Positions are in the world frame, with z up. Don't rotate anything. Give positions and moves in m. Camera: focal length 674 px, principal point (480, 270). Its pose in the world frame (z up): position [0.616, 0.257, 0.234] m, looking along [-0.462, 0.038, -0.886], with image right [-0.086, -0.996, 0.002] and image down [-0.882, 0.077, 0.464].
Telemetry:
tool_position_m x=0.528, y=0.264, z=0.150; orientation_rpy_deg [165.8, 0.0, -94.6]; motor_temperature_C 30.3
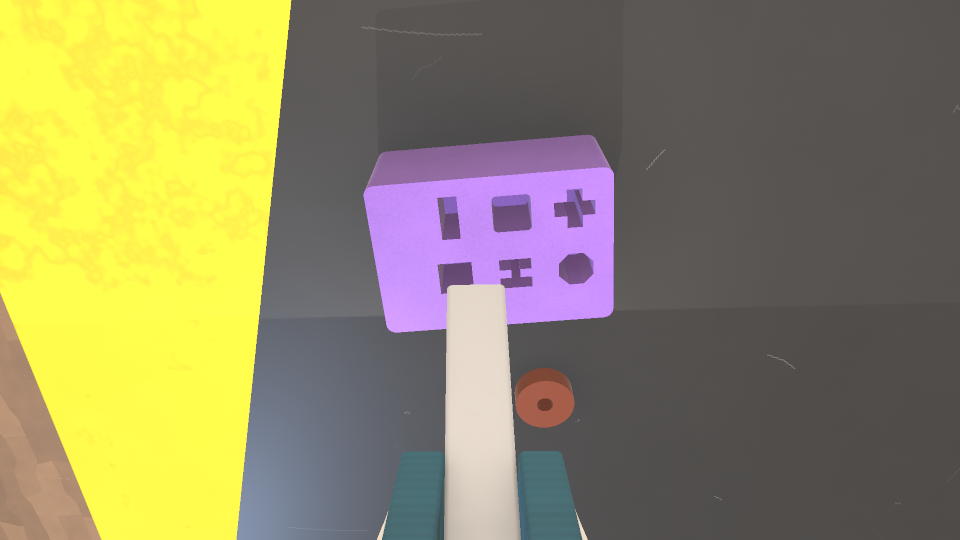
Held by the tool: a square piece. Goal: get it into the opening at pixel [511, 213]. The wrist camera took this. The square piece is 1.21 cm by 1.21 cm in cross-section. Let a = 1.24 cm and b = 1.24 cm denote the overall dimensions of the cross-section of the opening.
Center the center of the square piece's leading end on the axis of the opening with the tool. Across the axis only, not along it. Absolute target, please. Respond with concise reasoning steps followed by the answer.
Now at x=0.528, y=0.264, z=0.150
Move by x=-0.011, y=-0.010, z=0.000
x: 0.528 - 0.011 = 0.517
y: 0.264 - 0.010 = 0.254
z: 0.150 + 0.000 = 0.150
Answer: x=0.517, y=0.254, z=0.150
